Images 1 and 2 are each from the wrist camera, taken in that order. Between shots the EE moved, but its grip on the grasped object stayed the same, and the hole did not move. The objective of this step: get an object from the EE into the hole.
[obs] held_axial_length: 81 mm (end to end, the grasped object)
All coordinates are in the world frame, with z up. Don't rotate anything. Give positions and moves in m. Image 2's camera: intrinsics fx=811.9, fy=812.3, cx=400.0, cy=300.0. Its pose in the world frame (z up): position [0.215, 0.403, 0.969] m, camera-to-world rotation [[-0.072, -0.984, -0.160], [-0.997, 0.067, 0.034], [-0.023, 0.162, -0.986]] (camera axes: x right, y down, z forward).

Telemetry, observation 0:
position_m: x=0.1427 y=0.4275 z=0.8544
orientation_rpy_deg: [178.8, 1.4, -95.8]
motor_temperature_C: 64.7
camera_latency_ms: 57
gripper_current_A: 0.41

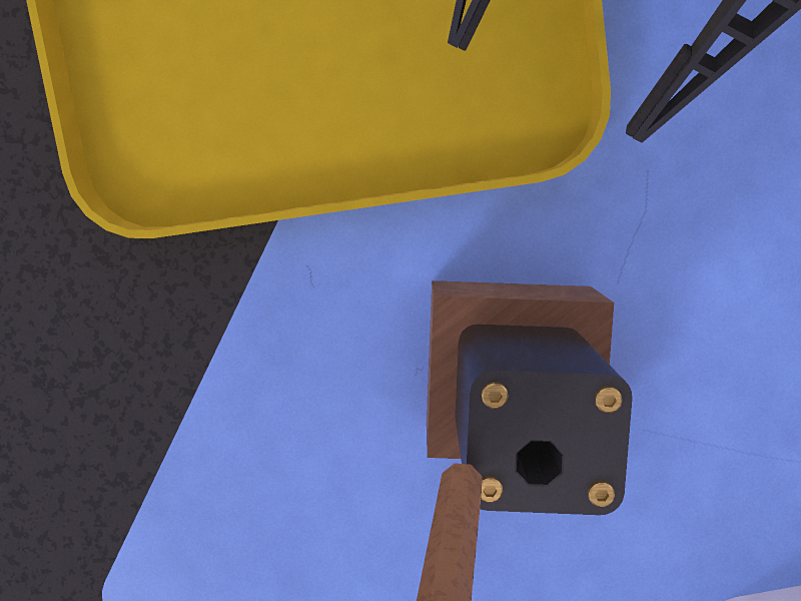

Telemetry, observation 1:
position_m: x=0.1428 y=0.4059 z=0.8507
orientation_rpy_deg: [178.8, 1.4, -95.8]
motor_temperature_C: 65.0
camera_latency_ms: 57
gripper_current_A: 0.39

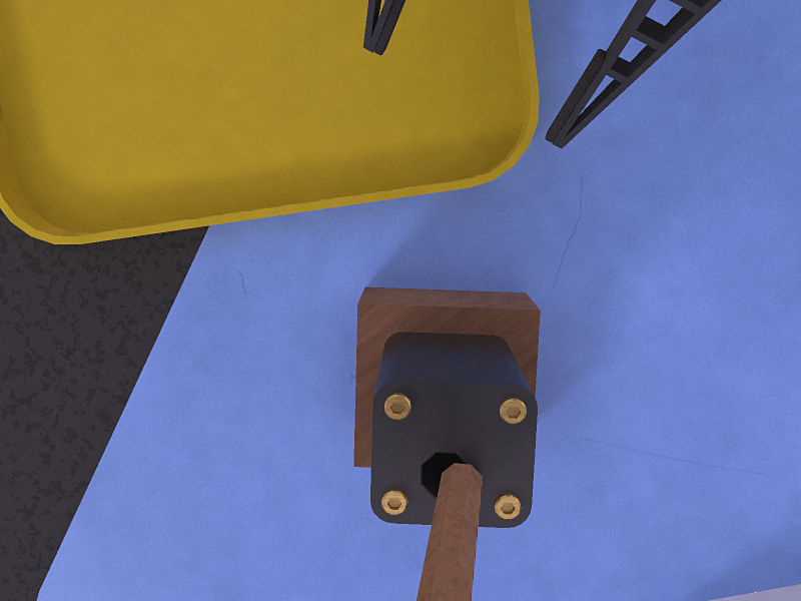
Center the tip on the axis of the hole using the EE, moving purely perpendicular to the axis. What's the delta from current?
x=0.0009 y=0.0036 z=0.0000
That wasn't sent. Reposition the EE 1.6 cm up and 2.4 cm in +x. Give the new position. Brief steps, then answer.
Now at x=0.1428 y=0.4059 z=0.8507
Move by x=0.0240 y=0.0000 z=0.0160
x: 0.1428 + 0.0240 = 0.1668
y: 0.4059 + 0.0000 = 0.4059
z: 0.8507 + 0.0160 = 0.8667
Final answer: x=0.1668 y=0.4059 z=0.8667
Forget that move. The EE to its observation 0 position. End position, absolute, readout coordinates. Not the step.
x=0.1427 y=0.4275 z=0.8544
